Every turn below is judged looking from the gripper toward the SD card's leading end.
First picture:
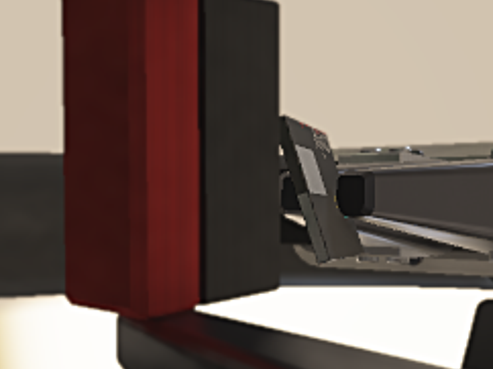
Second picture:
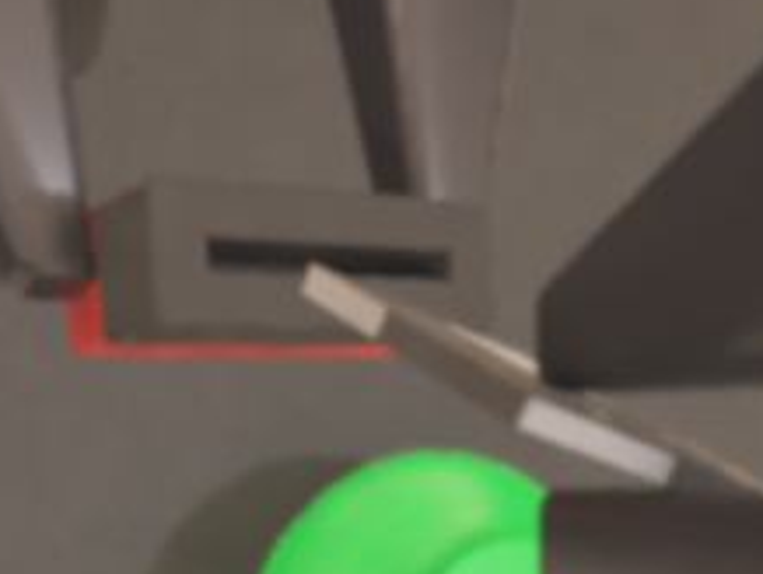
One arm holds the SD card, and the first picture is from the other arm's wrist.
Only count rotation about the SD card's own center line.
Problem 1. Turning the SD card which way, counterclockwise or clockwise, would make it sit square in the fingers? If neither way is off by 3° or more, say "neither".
Counterclockwise

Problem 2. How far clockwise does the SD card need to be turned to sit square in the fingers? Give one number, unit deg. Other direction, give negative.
-18.3
